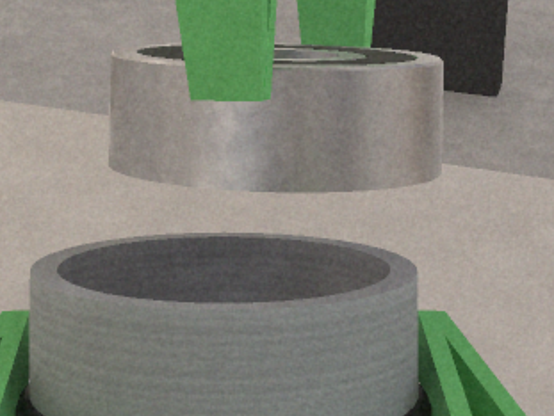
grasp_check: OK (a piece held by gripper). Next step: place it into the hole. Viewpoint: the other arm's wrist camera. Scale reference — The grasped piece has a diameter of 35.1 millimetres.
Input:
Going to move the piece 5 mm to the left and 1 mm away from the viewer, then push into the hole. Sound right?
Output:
Yes. It's already straight, so go ahead.
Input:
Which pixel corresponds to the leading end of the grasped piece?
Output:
[274, 166]
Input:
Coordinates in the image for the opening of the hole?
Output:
[223, 266]
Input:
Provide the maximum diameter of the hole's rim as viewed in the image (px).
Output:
333
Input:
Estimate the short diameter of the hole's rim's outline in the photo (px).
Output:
67
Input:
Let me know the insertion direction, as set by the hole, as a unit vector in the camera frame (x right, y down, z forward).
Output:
[0.00, 1.00, -0.04]
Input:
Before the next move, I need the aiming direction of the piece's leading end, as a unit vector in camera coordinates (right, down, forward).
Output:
[-0.02, 1.00, -0.03]
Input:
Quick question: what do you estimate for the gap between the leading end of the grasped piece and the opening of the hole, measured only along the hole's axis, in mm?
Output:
11
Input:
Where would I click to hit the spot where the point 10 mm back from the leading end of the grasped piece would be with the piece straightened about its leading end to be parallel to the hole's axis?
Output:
[274, 71]
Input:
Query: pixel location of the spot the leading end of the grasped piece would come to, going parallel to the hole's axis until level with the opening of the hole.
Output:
[274, 269]
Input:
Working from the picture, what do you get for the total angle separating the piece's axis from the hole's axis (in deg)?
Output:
1.3
